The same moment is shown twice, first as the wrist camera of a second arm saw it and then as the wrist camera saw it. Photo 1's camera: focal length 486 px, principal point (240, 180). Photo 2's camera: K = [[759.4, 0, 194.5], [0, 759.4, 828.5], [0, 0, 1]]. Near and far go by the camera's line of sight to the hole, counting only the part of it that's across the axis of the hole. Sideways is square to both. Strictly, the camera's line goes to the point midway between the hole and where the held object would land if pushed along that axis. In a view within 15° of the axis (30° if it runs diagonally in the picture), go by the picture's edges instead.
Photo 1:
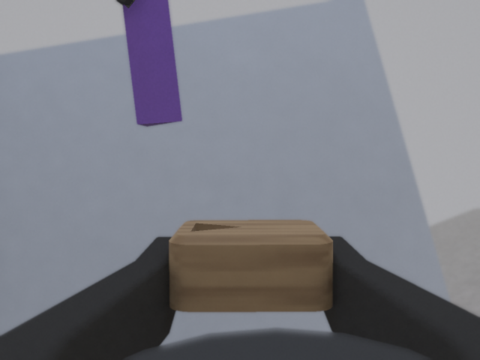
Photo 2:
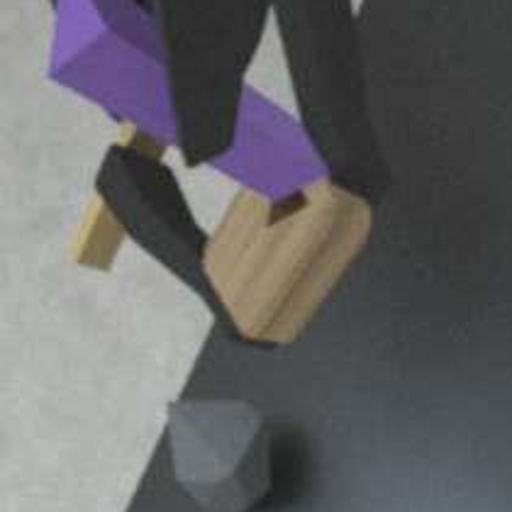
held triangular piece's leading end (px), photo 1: (155, 124)
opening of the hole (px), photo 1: (209, 227)
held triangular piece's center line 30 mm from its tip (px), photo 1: (142, 13)
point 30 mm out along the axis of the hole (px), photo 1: (209, 100)
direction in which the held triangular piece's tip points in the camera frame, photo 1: [0.11, 0.99, 0.06]
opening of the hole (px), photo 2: (285, 197)
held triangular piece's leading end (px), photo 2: (299, 165)
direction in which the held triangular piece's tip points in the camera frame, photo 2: [0.64, -0.28, 0.72]
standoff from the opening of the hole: 26 mm
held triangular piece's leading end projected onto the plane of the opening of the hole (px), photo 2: (372, 193)
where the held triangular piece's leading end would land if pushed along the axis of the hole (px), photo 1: (156, 217)
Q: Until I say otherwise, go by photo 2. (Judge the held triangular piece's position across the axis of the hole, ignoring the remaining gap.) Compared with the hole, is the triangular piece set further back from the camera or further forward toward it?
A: Further forward
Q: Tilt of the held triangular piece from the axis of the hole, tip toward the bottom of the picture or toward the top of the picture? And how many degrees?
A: down, 6°
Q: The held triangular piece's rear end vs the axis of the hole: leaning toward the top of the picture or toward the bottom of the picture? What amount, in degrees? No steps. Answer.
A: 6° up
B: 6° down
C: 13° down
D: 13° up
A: A
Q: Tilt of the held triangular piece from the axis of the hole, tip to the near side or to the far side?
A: far side
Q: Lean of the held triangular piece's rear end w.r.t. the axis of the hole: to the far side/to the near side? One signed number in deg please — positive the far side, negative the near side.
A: -3
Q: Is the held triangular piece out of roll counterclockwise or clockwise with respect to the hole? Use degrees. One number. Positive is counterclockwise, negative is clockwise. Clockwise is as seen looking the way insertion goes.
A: -1
